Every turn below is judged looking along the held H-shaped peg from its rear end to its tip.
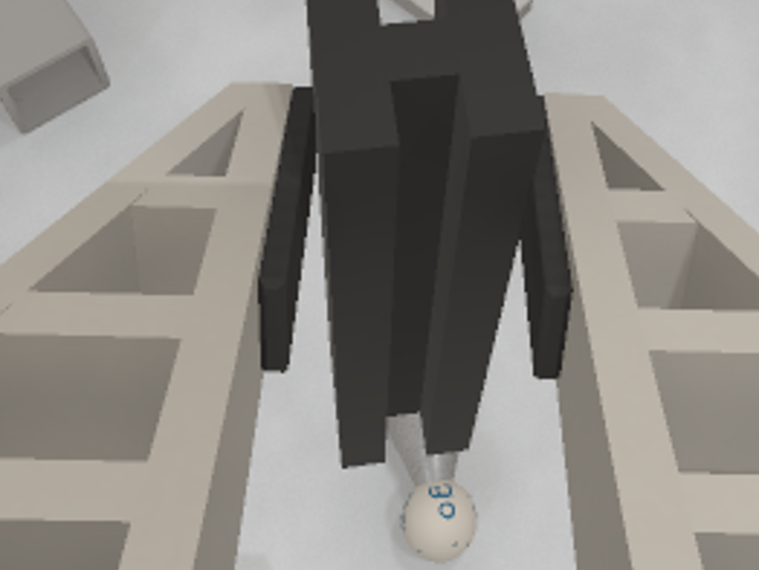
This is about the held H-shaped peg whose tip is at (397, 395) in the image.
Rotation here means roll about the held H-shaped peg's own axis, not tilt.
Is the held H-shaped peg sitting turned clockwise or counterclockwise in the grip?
counterclockwise
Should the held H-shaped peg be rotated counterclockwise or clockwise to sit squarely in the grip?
clockwise
